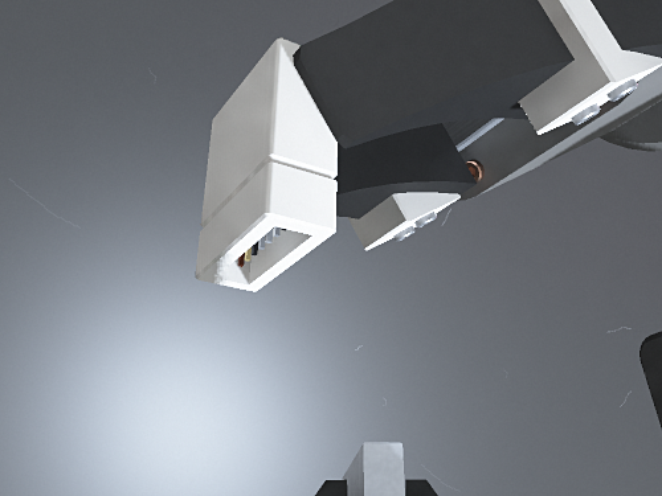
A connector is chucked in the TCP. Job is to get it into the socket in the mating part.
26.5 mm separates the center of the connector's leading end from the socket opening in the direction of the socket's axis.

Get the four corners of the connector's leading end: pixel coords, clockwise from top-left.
[363, 441], [402, 441], [376, 475], [342, 475]
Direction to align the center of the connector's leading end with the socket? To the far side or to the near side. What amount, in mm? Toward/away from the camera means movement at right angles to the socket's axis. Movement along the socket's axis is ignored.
near side, 6.4 mm
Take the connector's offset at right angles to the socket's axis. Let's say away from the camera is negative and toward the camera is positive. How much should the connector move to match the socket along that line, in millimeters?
+6.4 mm
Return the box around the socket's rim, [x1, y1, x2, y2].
[214, 226, 312, 285]
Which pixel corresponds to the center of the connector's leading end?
[370, 459]
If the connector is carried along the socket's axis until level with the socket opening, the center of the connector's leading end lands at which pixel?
[369, 277]
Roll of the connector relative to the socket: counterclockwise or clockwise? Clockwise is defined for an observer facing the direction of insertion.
counterclockwise
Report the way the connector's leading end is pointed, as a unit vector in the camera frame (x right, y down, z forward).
[-0.02, -0.85, 0.53]
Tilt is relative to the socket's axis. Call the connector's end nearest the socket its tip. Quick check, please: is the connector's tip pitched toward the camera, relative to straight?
No
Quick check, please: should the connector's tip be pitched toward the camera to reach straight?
Yes
